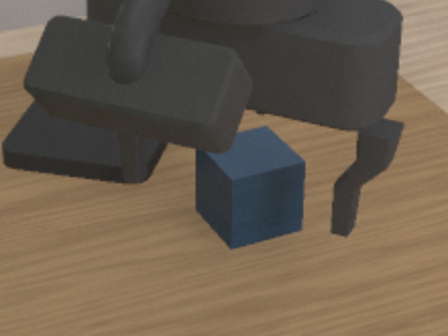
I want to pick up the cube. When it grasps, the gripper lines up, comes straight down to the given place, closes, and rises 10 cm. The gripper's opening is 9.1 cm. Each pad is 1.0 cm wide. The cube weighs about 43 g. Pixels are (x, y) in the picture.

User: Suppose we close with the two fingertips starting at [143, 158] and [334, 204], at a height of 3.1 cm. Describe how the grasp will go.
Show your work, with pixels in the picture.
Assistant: Way in: clear.
The fingers overlap it by 0.6 cm from their tips.
They meet a corner or a slope.
That's too steep for friction to hold.
Answer: It slips out as the fingers close.
